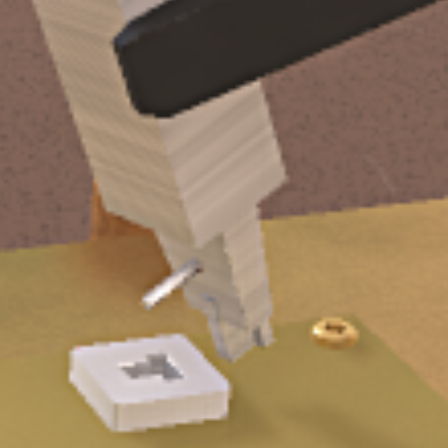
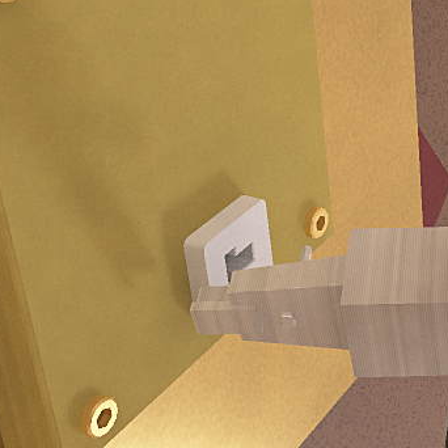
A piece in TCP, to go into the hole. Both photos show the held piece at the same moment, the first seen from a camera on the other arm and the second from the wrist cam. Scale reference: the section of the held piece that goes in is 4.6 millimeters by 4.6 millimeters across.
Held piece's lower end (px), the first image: [242, 347]
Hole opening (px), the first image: [150, 368]
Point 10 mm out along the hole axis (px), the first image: [161, 275]
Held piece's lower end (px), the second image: [197, 307]
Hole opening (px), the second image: [240, 262]
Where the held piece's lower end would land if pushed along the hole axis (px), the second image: [190, 304]
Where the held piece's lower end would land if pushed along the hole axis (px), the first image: [241, 357]
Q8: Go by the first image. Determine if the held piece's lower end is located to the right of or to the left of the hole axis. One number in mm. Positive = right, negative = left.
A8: 8.8
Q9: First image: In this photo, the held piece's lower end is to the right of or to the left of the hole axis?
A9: Right
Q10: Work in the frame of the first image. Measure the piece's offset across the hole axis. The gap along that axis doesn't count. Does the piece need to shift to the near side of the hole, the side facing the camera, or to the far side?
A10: near
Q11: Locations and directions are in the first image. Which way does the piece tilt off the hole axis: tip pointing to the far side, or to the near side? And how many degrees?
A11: Far side, 12°
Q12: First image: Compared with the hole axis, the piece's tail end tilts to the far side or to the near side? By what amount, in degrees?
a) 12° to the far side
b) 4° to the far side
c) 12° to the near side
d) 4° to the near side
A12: c
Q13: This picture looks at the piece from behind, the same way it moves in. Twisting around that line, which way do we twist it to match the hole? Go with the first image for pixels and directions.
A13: Clockwise.
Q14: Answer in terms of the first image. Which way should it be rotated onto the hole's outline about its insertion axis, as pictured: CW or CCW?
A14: CW
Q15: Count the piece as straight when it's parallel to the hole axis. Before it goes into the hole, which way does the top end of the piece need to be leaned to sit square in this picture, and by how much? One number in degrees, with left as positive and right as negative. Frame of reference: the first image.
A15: -21°
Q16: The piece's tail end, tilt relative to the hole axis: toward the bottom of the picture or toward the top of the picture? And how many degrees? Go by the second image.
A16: Up, 16°
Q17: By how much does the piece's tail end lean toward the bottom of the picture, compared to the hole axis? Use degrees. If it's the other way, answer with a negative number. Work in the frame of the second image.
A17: -16
